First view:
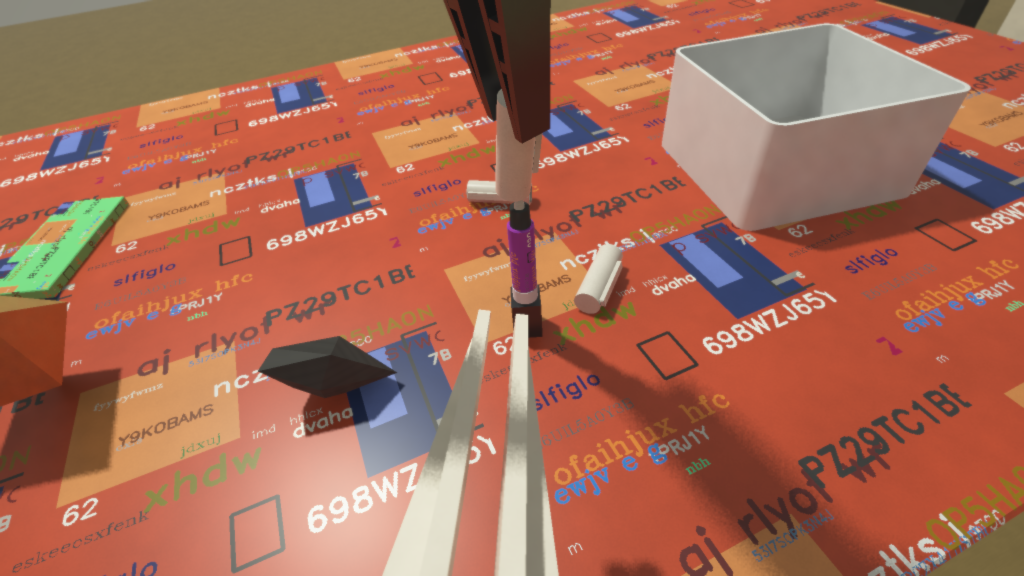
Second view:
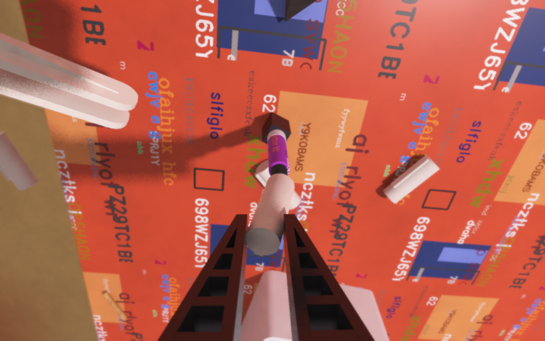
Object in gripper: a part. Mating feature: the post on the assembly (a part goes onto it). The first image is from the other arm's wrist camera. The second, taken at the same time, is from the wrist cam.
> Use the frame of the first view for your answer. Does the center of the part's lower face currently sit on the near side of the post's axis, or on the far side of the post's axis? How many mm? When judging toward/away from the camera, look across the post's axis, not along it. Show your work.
The first view: leading end at (513, 189), post at (518, 195)
The second view: leading end at (280, 185), post at (280, 185)
Let g be the gap along the axis, d the offset away from the first view's camera, and s the offset to the right in the first view
s ≈ -2.2 mm
In the first view it looks 2.6 mm out along the axis: 0.83 g + 0.56 d = 2.6
In the second view it looks 0.2 mm across the axis (right is positive): 0.84 d - 0.55 s = 0.2
Solving: g = 3.9 mm, d = -1.2 mm
So: near side, 1.2 mm

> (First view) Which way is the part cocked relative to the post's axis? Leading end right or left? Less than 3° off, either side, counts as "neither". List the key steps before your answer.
Leading end at (513, 189)
20 mm back along its center line: (515, 152)
If it were straight, that would be at (509, 147)
The difference has a component of 4.9 px right
At about 2.52 px/mm, that's 4.9 / 2.52 = 1.9 mm
Its back end leans asin(1.9 / 20) = 5° that way, so its leading end points left
So: left

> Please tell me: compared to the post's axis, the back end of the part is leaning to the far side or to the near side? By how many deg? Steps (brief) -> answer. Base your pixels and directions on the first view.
Leading end at (513, 189)
20 mm back along its center line: (515, 152)
If it were straight, that would be at (509, 147)
The difference has a component of 4.9 px to the near side
At about 1.28 px/mm, that's 4.9 / 1.28 = 3.8 mm
Its back end leans asin(3.8 / 20) = 11° that way, so its leading end points to the far side
So: near side, 11°

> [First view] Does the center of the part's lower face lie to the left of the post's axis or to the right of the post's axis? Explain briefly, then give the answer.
Leading end at (513, 189), post at (518, 195)
Gap along the axis ≈ 3.9 mm
Pushed straight on, it lands at (513, 197)
Its miss has a component of 5.0 px left
Scale that way ≈ 2.31 px/mm
Offset = 5.0 / 2.31 = 2.2 mm
So: left
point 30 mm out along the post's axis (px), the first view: (514, 131)
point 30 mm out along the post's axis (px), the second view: (283, 219)
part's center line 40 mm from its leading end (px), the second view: (264, 234)
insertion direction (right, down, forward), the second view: [-0.02, -0.50, 0.86]
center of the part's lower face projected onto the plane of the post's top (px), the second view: (280, 181)
